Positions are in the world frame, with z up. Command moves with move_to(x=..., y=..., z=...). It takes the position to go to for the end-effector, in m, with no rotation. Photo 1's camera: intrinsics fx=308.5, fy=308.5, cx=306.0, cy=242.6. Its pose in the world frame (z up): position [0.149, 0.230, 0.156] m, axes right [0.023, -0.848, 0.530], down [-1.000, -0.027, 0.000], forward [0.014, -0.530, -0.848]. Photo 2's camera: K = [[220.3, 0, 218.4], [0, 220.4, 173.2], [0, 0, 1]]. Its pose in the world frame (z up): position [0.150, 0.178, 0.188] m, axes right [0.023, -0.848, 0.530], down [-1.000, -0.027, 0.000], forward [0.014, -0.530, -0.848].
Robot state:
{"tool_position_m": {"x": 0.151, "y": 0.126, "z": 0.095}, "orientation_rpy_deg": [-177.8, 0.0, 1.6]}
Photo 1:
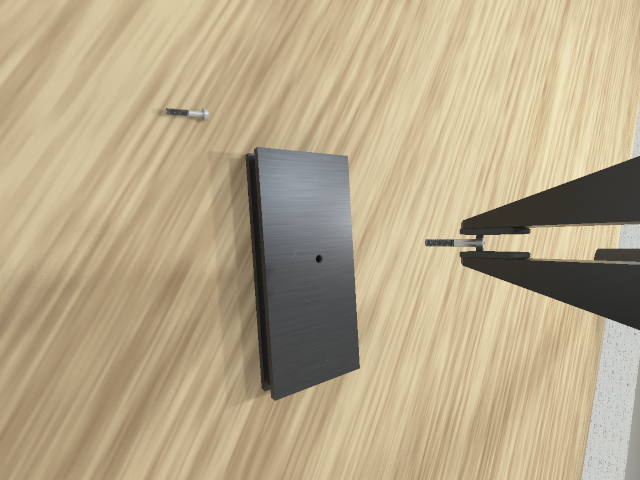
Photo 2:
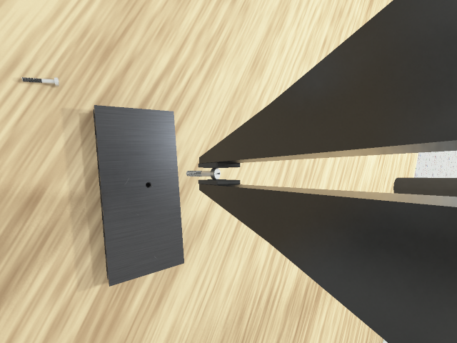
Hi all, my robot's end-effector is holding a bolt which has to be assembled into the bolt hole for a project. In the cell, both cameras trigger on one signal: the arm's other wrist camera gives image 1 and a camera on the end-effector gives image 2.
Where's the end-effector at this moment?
{"x": 0.151, "y": 0.126, "z": 0.095}
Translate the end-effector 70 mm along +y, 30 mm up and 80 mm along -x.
move_to(x=0.071, y=0.196, z=0.125)
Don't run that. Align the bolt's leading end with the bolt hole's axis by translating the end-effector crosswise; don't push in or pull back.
move_to(x=0.142, y=0.129, z=0.095)
